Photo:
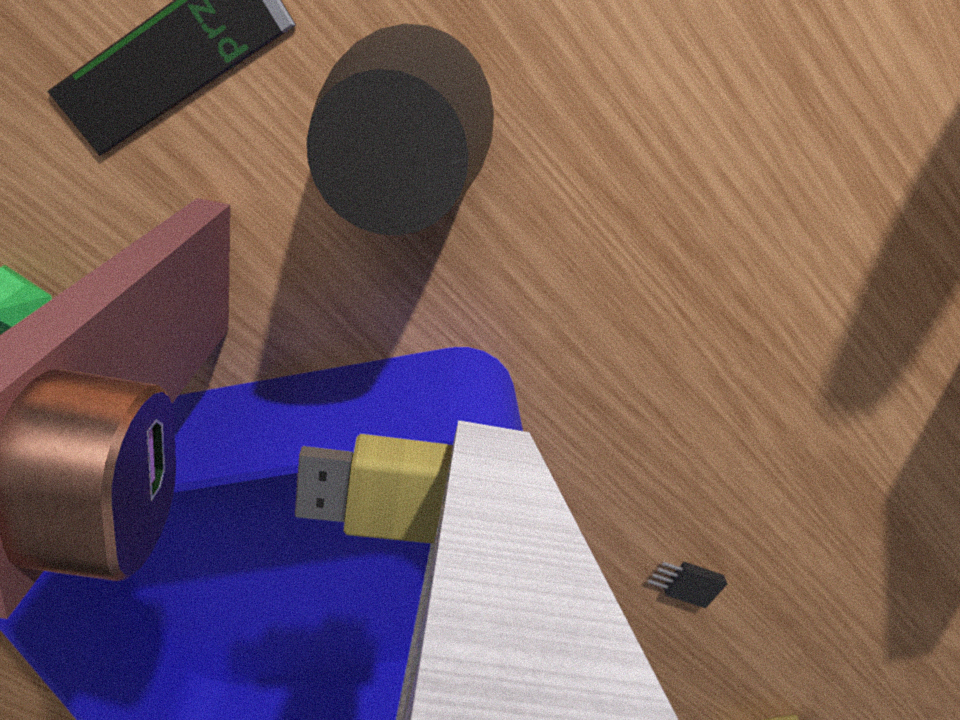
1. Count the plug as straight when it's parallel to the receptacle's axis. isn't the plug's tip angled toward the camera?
yes
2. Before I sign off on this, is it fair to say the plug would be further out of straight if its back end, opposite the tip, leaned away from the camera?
Yes
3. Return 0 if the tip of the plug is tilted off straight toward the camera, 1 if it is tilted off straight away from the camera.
0
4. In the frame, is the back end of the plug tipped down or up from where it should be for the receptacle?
up
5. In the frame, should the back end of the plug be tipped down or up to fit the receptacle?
down
